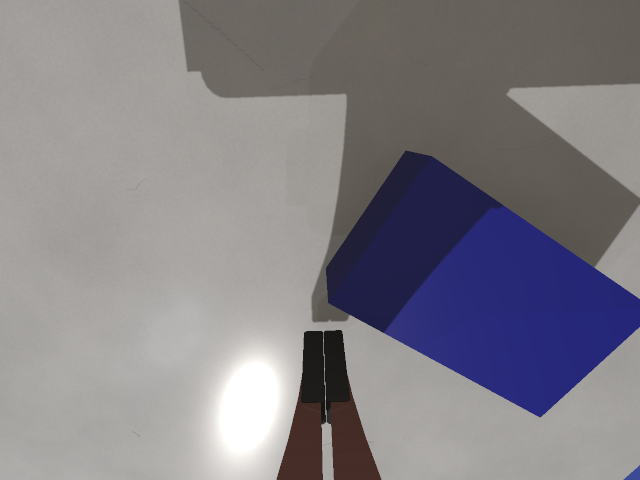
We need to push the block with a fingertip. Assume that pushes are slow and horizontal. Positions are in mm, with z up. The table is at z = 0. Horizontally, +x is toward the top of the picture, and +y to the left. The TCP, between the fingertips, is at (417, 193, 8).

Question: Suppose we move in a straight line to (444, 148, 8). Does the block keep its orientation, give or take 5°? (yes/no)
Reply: no
